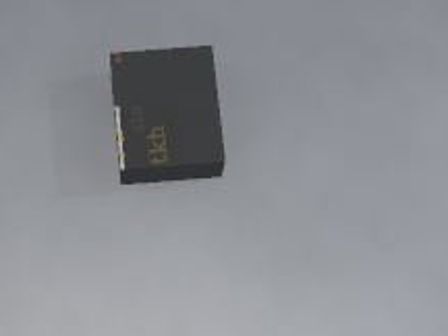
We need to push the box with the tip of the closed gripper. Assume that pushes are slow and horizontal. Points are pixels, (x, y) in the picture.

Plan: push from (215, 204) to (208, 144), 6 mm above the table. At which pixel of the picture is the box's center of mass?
(166, 115)

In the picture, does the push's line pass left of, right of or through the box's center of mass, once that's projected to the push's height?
Right of it

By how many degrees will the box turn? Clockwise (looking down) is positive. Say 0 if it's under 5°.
-13
